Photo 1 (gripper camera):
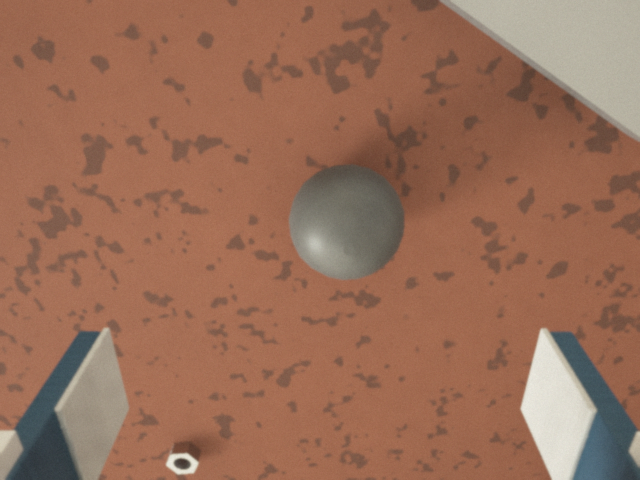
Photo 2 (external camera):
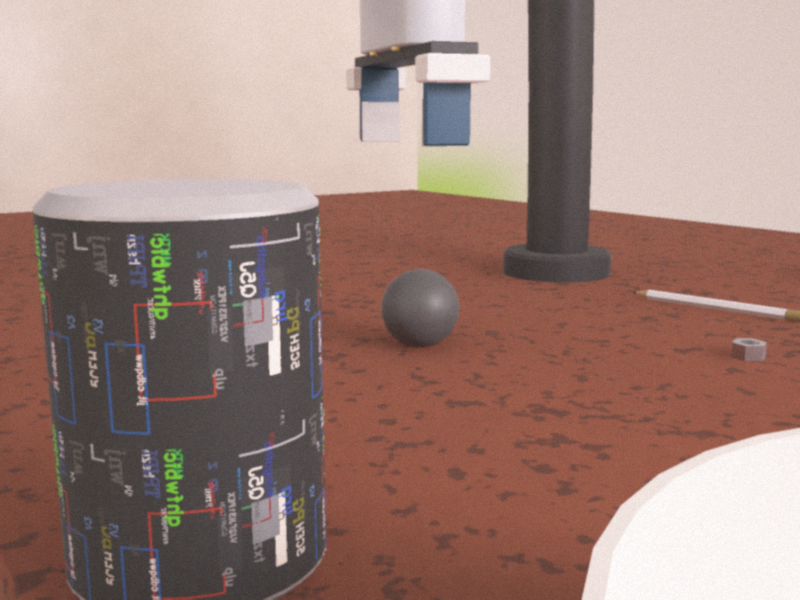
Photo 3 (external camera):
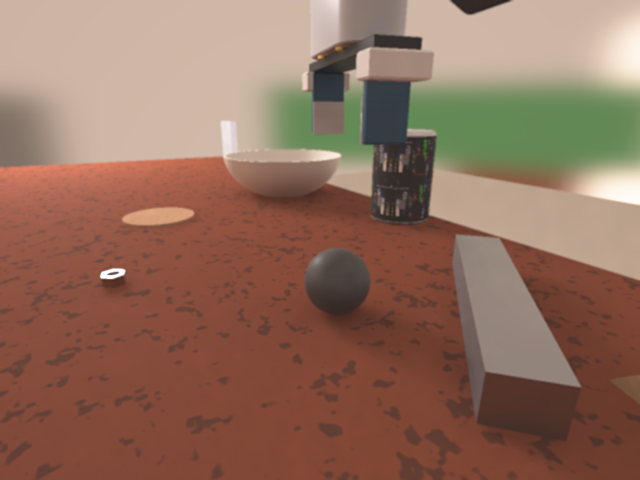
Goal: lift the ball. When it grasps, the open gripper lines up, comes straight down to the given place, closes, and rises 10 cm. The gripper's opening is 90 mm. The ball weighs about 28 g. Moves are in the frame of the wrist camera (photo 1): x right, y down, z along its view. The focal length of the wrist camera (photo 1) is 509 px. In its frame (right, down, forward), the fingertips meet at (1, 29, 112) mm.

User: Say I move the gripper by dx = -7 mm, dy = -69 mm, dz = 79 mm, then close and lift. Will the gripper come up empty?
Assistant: Yes.

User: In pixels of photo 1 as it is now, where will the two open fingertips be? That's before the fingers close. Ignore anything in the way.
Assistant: (183, 131) and (423, 130)

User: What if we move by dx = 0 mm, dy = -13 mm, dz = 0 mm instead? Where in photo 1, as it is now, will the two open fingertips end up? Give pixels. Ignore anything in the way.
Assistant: (120, 309) and (530, 309)

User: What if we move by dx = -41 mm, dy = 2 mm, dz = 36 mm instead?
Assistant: (26, 343) and (335, 343)

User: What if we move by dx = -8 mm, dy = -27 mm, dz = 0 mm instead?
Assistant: (83, 245) and (493, 245)

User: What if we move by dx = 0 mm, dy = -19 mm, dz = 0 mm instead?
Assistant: (120, 282) and (530, 282)

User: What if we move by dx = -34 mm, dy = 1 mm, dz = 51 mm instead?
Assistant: (76, 333) and (356, 333)

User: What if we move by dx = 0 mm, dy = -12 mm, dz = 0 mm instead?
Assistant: (120, 316) and (530, 316)

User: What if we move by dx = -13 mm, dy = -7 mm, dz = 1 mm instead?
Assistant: (63, 338) and (469, 338)
